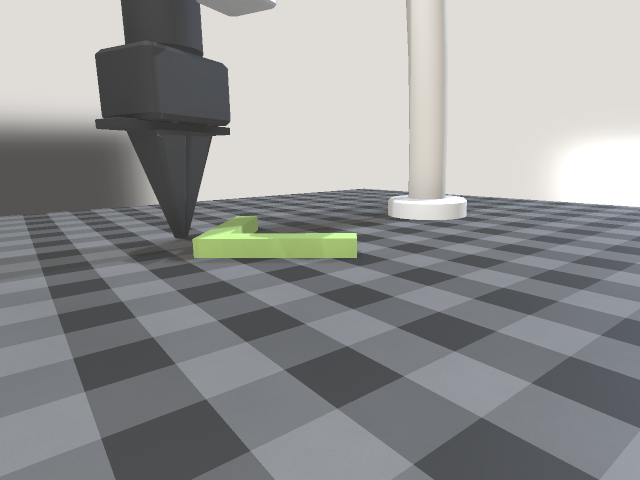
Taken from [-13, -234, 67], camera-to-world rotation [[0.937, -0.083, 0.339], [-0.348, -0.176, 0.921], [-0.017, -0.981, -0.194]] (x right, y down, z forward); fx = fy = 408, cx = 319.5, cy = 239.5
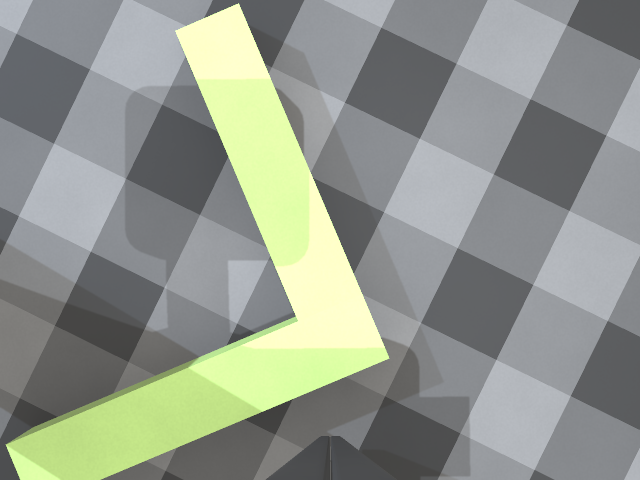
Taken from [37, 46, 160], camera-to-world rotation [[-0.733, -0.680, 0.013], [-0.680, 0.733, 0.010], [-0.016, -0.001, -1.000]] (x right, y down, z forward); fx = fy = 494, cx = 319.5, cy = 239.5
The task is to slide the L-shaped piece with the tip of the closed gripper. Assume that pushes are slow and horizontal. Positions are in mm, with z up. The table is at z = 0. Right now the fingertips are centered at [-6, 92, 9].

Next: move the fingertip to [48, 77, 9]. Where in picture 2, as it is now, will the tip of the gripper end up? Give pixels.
[232, 289]

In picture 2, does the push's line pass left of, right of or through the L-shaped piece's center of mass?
Through it

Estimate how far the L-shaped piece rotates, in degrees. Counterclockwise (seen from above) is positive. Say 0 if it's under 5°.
0
